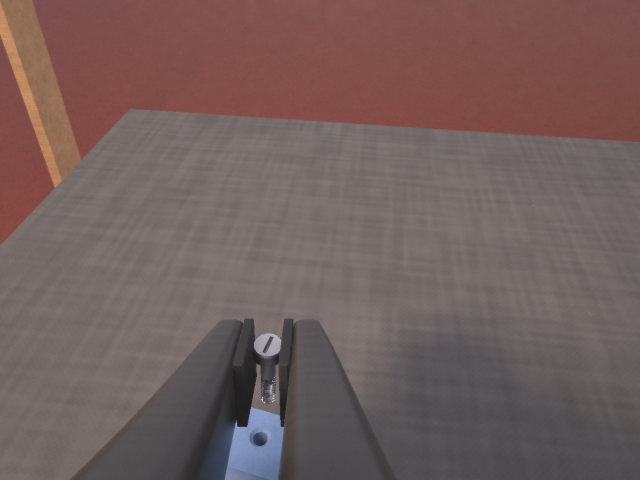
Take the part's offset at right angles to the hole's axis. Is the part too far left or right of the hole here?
right

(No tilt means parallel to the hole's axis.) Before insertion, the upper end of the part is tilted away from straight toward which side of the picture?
Right

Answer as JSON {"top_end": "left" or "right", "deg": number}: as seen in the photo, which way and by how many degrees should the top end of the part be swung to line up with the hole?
{"top_end": "left", "deg": 2}

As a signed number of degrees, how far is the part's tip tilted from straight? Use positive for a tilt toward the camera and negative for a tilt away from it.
-3°

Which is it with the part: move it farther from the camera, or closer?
Move it farther from the camera, 2.1 mm.

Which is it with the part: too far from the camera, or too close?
Too close to the camera, 2.1 mm.
